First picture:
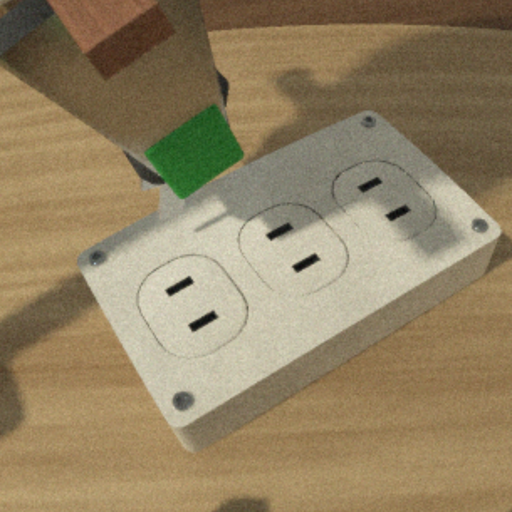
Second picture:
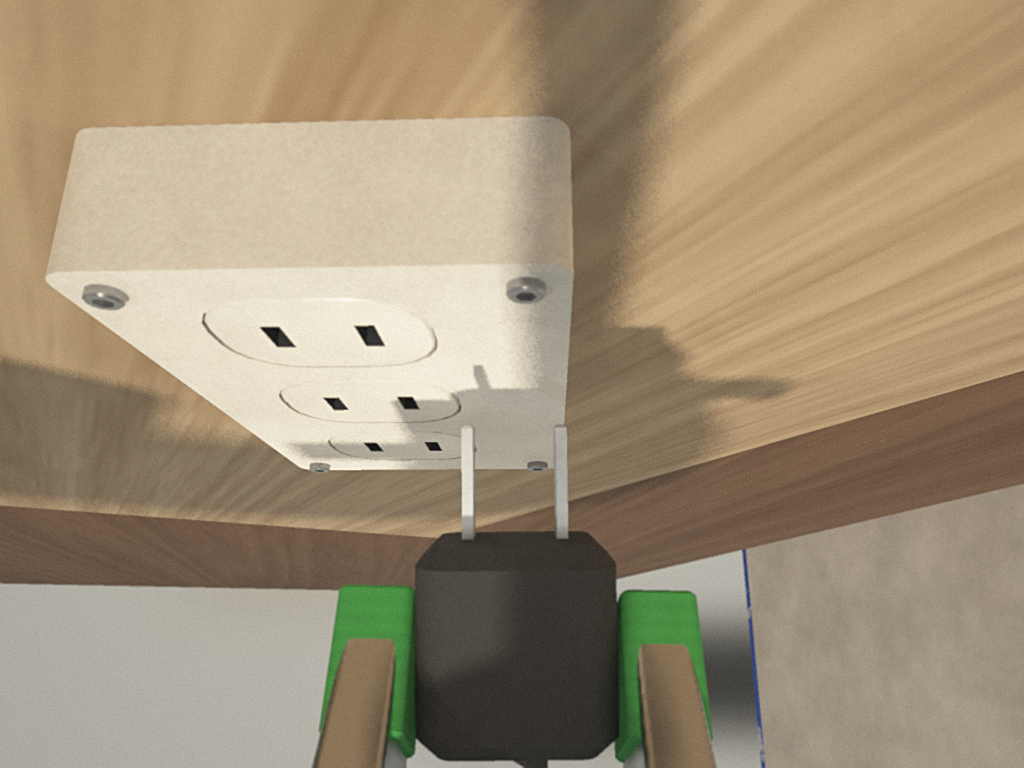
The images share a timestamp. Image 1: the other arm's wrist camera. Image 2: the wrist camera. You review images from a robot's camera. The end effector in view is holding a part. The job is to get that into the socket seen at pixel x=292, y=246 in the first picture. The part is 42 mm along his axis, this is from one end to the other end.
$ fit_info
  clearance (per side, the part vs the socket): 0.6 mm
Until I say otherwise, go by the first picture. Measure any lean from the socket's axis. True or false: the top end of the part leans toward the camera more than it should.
False
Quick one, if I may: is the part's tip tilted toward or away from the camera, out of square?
Toward
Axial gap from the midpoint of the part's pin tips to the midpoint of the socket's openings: 11 mm
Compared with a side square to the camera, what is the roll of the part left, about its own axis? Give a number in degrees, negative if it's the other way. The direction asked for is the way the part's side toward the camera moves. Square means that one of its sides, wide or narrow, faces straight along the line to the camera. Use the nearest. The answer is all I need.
-25
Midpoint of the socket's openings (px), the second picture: (372, 403)
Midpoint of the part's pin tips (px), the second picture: (514, 425)
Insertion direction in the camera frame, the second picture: [0.00, -0.95, 0.32]
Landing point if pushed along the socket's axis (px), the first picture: (169, 227)
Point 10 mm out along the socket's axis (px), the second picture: (368, 459)
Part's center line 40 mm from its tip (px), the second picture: (517, 719)
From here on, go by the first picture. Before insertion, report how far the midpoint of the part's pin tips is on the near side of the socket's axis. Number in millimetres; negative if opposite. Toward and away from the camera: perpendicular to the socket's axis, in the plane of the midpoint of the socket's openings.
-15
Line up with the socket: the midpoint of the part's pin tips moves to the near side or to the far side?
Near side
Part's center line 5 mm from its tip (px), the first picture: (161, 187)
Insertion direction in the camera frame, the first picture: [0.04, 0.42, 0.91]
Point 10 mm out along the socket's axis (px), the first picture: (291, 223)
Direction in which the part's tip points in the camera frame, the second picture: [-0.01, -1.00, 0.06]
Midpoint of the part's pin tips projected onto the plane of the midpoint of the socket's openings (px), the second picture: (514, 352)
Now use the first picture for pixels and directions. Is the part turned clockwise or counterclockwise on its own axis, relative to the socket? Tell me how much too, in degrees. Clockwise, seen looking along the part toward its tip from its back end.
Clockwise, 2 degrees
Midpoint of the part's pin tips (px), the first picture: (161, 201)
